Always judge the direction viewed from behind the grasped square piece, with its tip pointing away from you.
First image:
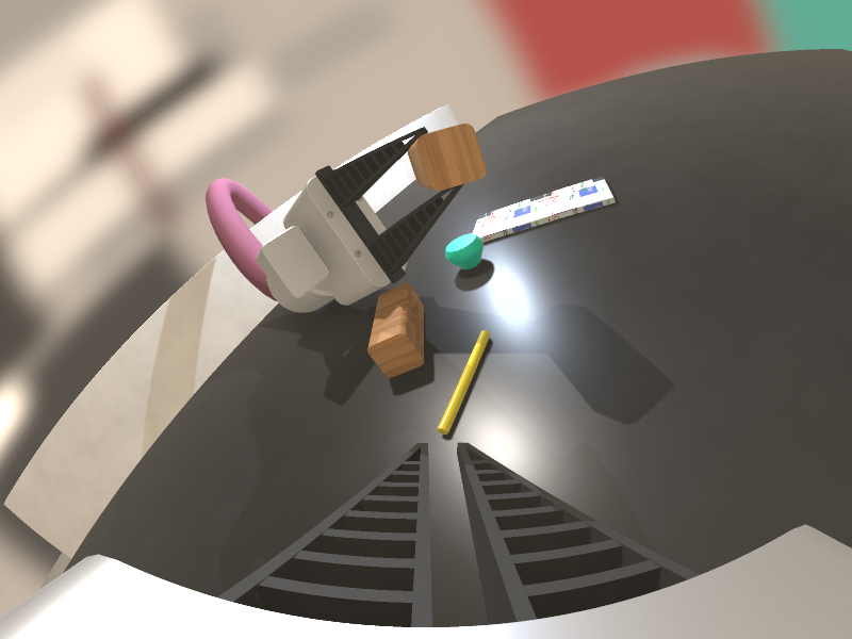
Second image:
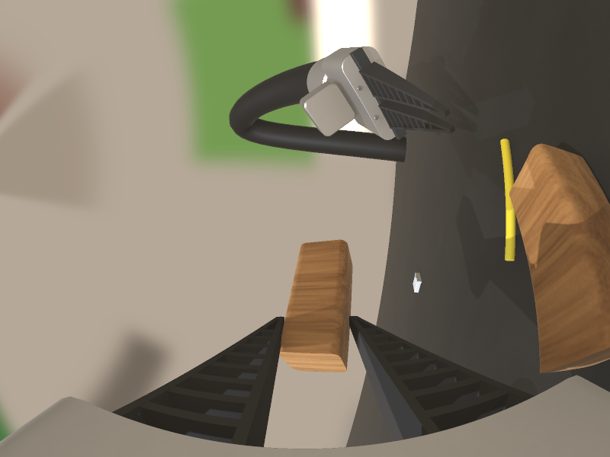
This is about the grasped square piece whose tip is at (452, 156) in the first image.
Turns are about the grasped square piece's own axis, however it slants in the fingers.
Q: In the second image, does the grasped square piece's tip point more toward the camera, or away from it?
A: away
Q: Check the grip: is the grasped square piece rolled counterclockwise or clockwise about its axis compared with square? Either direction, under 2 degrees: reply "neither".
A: counterclockwise
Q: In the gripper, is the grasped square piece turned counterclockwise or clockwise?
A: counterclockwise
